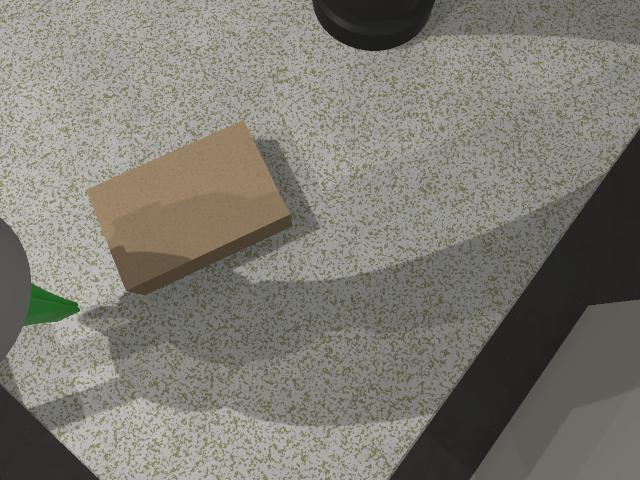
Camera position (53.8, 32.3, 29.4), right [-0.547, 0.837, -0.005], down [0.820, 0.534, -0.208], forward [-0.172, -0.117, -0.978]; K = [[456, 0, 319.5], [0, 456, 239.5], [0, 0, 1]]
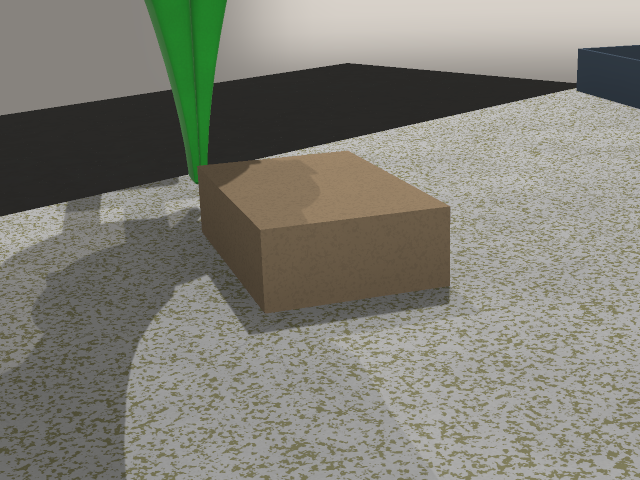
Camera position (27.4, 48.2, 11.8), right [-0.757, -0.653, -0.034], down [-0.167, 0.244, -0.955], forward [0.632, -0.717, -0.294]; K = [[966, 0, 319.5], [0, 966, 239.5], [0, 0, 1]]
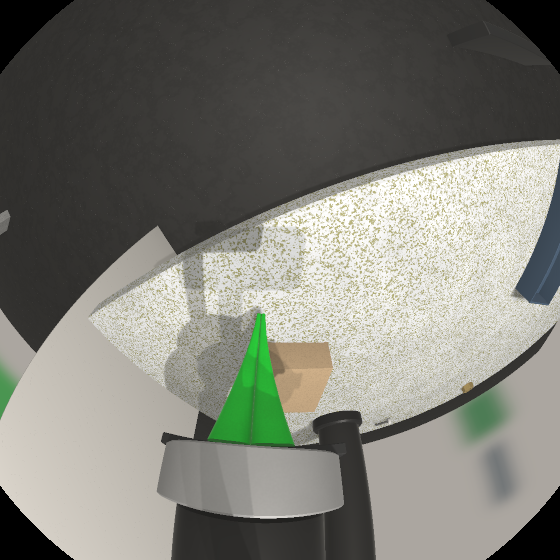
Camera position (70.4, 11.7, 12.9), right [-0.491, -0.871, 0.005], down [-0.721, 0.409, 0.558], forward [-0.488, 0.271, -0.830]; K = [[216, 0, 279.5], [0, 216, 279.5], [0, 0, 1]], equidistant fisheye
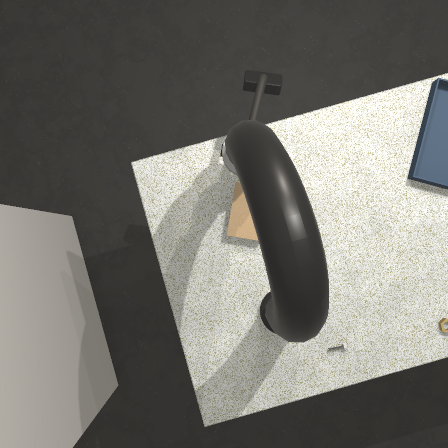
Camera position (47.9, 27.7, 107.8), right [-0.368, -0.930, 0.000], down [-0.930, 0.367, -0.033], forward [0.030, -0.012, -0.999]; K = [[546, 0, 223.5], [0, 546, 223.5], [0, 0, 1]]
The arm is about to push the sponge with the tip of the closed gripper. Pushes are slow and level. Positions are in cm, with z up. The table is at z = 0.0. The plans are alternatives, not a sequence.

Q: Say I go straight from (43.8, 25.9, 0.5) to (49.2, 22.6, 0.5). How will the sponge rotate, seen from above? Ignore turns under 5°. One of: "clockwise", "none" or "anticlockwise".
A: none

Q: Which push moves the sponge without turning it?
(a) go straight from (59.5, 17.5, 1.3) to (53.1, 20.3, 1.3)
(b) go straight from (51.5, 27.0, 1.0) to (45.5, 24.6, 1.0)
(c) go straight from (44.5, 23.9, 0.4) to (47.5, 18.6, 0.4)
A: (a)

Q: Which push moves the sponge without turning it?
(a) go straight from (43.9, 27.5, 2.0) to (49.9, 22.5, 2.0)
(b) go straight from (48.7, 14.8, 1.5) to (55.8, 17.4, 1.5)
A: (a)

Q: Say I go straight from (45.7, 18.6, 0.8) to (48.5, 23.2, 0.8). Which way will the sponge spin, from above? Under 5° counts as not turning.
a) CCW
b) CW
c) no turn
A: b

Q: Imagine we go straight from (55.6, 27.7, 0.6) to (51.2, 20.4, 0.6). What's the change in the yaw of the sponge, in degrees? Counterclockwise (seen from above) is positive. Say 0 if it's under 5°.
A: 0

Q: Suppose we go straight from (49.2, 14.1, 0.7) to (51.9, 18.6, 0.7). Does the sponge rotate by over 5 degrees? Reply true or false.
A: true

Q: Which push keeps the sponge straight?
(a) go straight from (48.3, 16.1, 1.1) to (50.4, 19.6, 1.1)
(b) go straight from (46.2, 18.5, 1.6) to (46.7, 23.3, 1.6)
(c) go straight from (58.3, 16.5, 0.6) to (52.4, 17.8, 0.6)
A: (a)
